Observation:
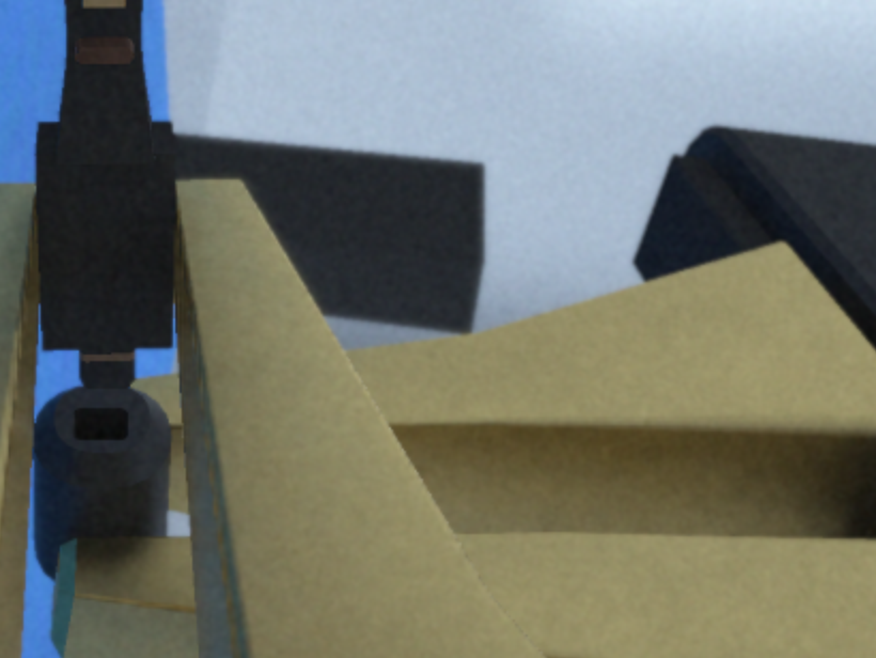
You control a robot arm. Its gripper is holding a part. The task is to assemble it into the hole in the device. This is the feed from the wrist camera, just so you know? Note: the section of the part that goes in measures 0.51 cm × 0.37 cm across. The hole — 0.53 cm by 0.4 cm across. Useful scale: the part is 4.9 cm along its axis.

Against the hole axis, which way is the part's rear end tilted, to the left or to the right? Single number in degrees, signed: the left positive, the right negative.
1
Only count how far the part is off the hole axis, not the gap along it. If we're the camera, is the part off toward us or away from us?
toward us
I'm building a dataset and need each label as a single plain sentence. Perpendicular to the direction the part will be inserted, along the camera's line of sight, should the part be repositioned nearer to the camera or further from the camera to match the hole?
It should be repositioned further from the camera.
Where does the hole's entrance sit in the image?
(100, 423)
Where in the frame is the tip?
(107, 375)
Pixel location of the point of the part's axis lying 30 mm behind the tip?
(104, 93)
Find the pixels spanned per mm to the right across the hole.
10.4
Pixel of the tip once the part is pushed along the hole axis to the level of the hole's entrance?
(106, 441)
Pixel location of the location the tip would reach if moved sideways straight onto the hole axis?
(101, 359)
